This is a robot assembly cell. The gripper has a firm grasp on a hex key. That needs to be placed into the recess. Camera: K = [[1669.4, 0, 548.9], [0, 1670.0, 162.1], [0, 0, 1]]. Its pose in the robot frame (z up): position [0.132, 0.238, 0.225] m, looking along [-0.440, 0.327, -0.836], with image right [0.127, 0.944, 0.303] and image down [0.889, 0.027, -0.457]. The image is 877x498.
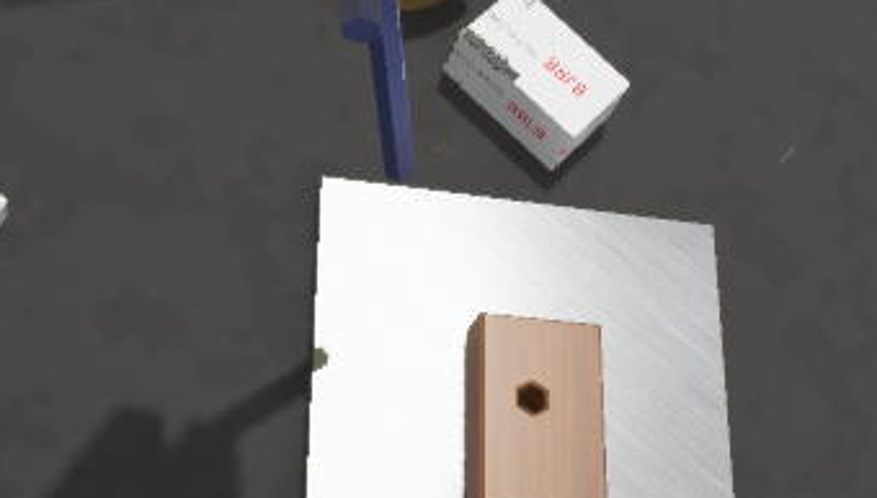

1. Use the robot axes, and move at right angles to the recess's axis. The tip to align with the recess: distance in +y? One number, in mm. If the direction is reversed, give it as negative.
23.6
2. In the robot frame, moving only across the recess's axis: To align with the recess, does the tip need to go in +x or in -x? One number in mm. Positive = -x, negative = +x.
-22.5
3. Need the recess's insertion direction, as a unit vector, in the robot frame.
[0.00, 0.00, -1.00]
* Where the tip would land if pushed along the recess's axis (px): (358, 253)
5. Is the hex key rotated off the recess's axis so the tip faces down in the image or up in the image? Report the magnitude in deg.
Down, 4°
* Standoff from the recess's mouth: 26.5 mm
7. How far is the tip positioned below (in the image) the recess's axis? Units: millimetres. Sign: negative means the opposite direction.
-19.1
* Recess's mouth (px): (532, 398)
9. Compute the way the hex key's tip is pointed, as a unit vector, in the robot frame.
[0.10, 0.28, -0.96]
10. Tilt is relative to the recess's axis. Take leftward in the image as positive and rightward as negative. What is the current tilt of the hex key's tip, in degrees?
-17°
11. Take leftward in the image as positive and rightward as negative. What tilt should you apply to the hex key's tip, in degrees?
17°
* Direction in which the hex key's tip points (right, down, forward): [-0.02, 0.54, 0.84]
